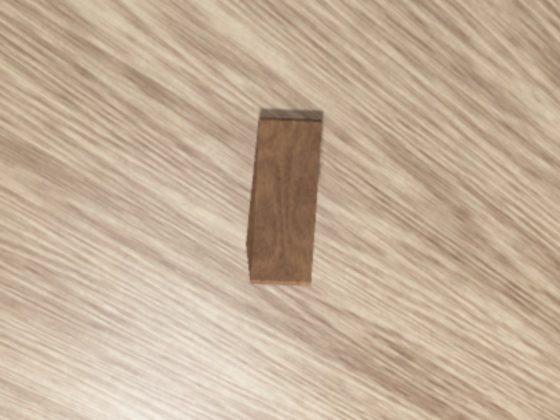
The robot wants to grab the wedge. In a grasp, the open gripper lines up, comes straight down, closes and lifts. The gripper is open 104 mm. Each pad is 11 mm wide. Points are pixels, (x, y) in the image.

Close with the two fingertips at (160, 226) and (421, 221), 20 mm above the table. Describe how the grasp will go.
It's held firmly, and lifts cleanly.
